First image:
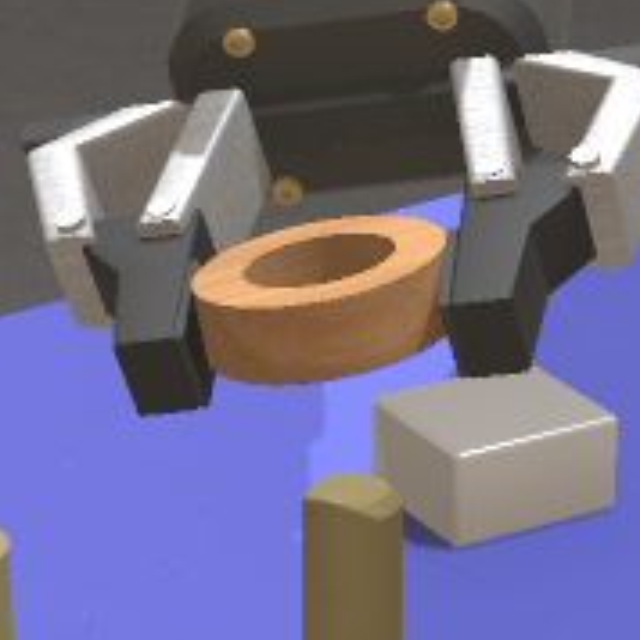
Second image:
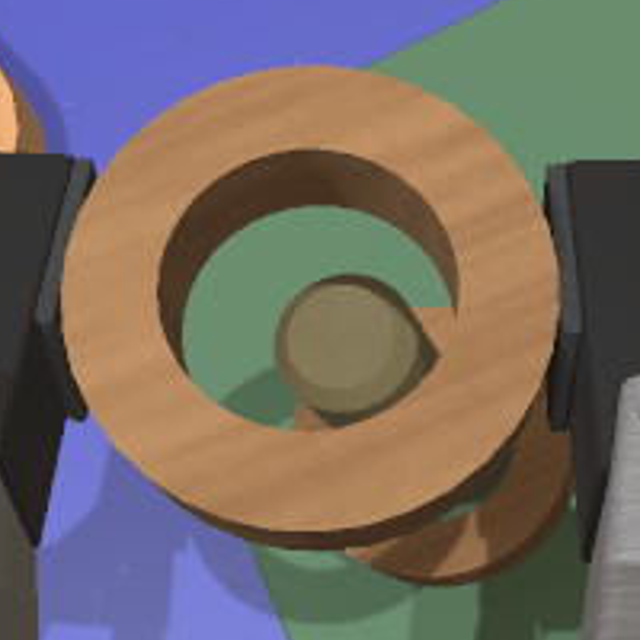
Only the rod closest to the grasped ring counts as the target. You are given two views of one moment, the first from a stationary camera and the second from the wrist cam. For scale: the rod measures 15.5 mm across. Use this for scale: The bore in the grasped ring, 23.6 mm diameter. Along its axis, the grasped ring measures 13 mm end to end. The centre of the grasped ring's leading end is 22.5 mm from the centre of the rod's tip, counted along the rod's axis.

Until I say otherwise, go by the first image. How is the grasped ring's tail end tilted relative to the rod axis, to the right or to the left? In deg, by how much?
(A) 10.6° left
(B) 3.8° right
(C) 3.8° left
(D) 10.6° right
A

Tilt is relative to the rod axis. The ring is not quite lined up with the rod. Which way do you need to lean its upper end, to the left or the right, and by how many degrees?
To the right, 10.6°

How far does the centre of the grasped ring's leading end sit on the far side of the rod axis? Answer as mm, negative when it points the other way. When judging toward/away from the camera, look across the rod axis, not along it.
7.1

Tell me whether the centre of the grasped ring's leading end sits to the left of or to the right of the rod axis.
Left

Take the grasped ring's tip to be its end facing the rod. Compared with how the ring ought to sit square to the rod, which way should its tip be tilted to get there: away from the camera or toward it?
Away from the camera

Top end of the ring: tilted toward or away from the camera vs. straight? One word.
away
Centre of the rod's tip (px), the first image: [352, 489]
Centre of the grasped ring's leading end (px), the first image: [334, 336]
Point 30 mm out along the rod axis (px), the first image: [351, 308]
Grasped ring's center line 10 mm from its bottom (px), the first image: [322, 275]
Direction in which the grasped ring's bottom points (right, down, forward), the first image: [0.15, 0.93, 0.33]
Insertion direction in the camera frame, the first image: [-0.04, 0.93, 0.36]
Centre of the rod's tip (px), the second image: [340, 336]
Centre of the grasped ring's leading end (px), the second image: [317, 330]
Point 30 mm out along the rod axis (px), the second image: [254, 232]
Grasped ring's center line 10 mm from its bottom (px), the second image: [309, 295]
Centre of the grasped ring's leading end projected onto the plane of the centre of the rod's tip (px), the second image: [375, 394]
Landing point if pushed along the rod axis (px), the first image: [335, 470]
